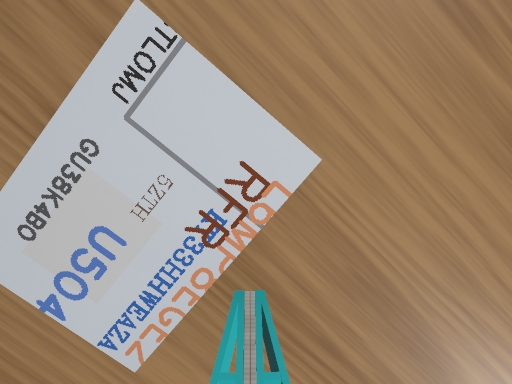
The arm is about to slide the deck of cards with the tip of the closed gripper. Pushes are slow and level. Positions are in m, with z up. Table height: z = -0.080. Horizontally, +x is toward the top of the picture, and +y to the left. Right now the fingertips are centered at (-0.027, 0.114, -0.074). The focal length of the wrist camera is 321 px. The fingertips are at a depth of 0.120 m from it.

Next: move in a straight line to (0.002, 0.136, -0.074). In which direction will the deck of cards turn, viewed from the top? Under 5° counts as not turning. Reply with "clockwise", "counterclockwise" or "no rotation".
no rotation
